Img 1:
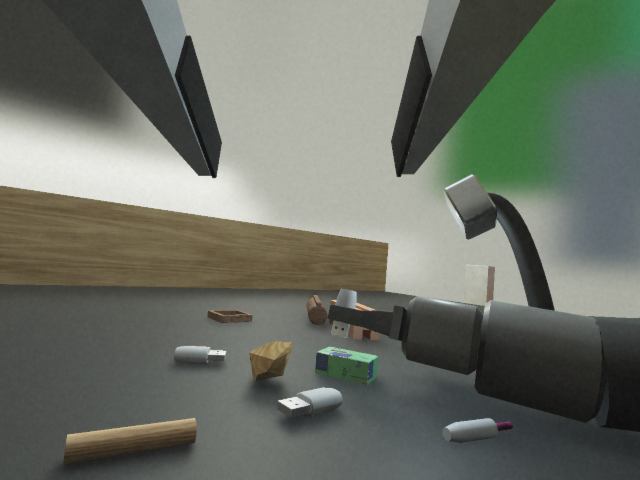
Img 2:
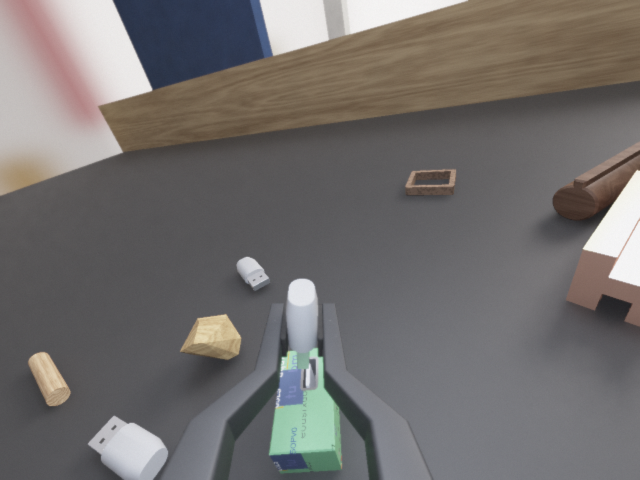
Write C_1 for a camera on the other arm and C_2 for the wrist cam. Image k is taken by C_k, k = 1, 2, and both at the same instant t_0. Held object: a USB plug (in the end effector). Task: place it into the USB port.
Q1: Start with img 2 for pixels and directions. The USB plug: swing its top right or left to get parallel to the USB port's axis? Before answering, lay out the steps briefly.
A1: Lower end at x=303, y=354
30 mm back along its center line: x=301, y=301
If it were straight, that would be at x=284, y=298
The difference has a component of 15.7 px right
At about 3.01 px/mm, that's 15.7 / 3.01 = 5.2 mm
Its top leans asin(5.2 / 30) = 10° that way, so its lower end points left
Final answer: Left

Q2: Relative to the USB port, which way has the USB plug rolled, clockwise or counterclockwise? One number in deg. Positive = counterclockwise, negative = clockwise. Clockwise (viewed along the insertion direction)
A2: 1

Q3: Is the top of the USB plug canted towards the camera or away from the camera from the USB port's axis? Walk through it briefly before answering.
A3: Lower end at x=303, y=354
30 mm back along its center line: x=301, y=301
If it were straight, that would be at x=284, y=298
The difference has a component of 7.5 px towards the camera
At about 2.0 px/mm, that's 7.5 / 2.0 = 3.8 mm
Its top leans asin(3.8 / 30) = 7° that way, so its lower end points away from the camera
Final answer: Towards

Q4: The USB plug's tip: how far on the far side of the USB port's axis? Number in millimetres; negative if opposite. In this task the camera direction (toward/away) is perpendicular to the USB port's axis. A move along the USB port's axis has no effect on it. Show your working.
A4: Img 2: lower end at x=303, y=354, USB port at x=309, y=372
Img 1: lower end at x=338, y=336, USB port at x=338, y=351
Let g be the gap along the axis, d the offset away from img 2's camera, and s the offset to the right in img 2
s ≈ 0.1 mm
In img 2 it looks 6.8 mm out along the axis: 0.58 g + 0.82 d = 6.8
In img 1 it looks 10.6 mm out along the axis: 0.97 g + 0.01 d + 0.23 s = 10.6
Solving: g = 10.9 mm, d = 0.6 mm
Final answer: 0.6
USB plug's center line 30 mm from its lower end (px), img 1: x=347, y=296
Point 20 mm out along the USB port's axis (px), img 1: x=340, y=324
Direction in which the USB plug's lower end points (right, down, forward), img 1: [-0.22, 0.95, -0.21]
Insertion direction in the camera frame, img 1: [-0.08, 0.99, -0.06]
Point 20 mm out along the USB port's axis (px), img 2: x=298, y=340
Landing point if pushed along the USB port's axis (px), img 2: x=309, y=371
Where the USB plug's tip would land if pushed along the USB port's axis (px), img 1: x=337, y=351
